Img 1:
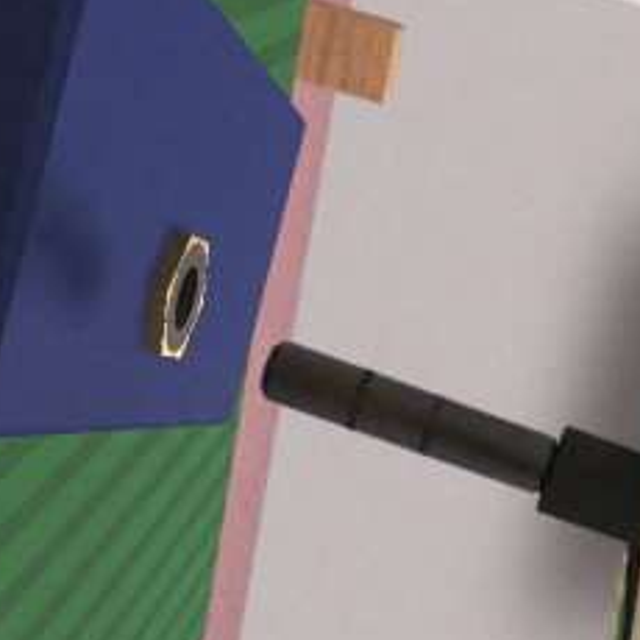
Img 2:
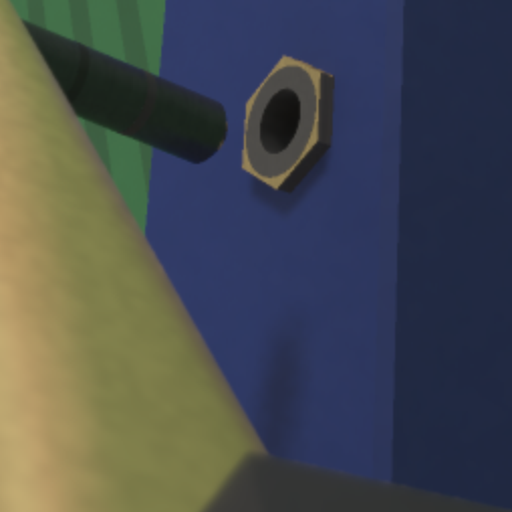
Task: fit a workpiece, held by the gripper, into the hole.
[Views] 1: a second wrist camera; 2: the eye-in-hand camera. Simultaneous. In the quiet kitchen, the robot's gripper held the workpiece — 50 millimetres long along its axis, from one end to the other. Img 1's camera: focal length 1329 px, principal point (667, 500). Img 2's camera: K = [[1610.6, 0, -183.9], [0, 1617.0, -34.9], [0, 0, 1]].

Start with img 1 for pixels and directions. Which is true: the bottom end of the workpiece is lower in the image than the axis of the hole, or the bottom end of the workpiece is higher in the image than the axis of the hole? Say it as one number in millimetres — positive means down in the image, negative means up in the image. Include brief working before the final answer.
Leading end at (267, 366), hole at (186, 298)
Gap along the axis ≈ 10.5 mm
Pushed straight in, it lands at (160, 338)
Its miss has a component of 45.3 px down in the image
Scale that way ≈ 9.97 px/mm
Offset = 45.3 / 9.97 = 4.5 mm
So: +4.5

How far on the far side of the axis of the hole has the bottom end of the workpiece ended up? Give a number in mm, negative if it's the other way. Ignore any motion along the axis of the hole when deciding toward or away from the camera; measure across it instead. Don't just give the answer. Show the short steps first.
Img 1: leading end at (267, 366), hole at (186, 298)
Img 2: leading end at (212, 135), hole at (280, 121)
Let g be the gap along the axis, d the offset away from img 1's camera, and s the offset downward in img 1
s ≈ 4.5 mm
In img 1 it looks 8.9 mm out along the axis: 0.97 g + 0.25 d = 8.9
In img 2 it looks 3.2 mm across the axis (down is positive): -0.92 d - 0.4 s = 3.2
Solving: g = 10.6 mm, d = -5.4 mm
So: -5.4

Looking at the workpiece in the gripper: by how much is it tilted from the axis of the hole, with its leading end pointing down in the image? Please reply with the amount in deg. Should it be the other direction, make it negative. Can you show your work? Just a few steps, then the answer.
Leading end at (267, 366)
30 mm back along its center line: (552, 468)
If it were straight, that would be at (560, 444)
The difference has a component of 25.7 px down in the image
At about 9.74 px/mm, that's 25.7 / 9.74 = 2.6 mm
Its tail end leans asin(2.6 / 30) = 5° that way, so its leading end points up in the image
So: -5

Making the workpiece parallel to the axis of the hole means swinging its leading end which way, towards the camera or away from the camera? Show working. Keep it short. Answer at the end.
If it were straight, the workpiece would be seen about 79° from end-on
It's seen about 82° from end-on
Its tail end leans 82 - 79 = 3° away from the camera, so its leading end points towards the camera
So: Away
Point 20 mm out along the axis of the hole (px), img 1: (378, 350)
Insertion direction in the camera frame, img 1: [-0.96, -0.25, -0.12]
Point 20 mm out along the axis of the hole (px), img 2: (106, 67)
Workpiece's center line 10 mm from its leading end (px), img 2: (126, 99)
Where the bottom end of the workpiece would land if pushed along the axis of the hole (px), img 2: (305, 163)
